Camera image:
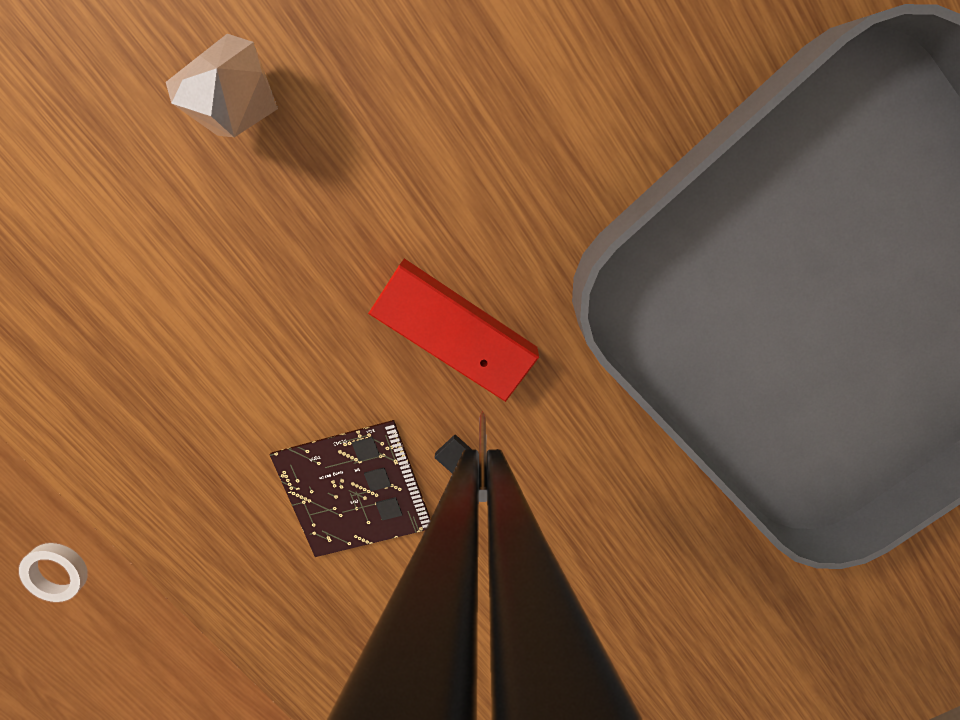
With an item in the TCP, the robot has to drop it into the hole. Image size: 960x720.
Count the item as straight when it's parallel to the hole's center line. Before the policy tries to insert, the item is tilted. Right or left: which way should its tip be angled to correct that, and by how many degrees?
Right, 2 degrees
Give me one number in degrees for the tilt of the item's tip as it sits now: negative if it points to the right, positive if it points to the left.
+2°
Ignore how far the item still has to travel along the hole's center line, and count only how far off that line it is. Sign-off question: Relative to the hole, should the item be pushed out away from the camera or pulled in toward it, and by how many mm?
In toward the camera, 3.2 mm
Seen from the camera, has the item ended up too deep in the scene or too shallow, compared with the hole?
Too deep
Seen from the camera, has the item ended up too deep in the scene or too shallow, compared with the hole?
Too deep
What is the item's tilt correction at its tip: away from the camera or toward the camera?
The tip needs 17° away from the camera.
